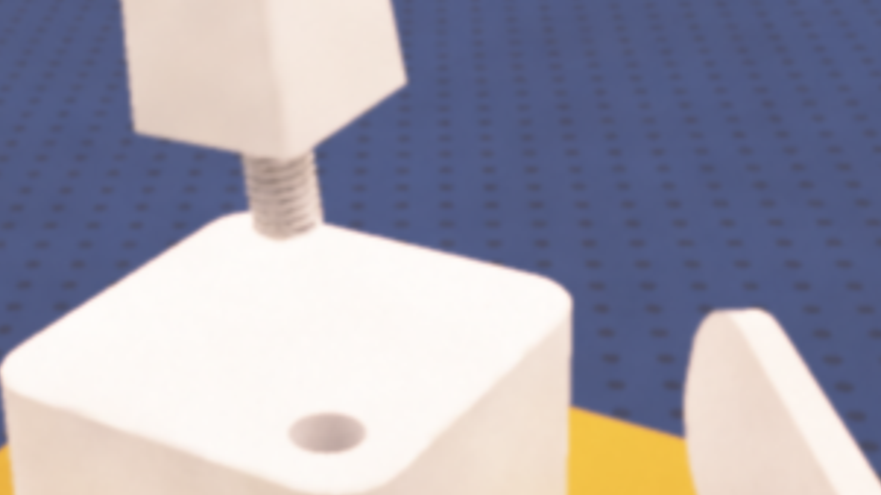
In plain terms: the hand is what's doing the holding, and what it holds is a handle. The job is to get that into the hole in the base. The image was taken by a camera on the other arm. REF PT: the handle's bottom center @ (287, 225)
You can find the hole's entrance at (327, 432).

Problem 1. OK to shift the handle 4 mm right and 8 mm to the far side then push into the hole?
No. That move goes the wrong way. Tilt the handle's upper end 5° right, pivoting on its bottom. Move the handle 4 mm right and 8 mm to the near side. Then guide it straight in.
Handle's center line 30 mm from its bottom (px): (257, 23)
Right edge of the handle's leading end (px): (322, 221)
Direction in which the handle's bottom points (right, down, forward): [0.17, 0.89, 0.42]
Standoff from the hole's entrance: 29 mm
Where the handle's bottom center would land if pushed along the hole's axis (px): (295, 404)
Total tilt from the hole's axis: 6°
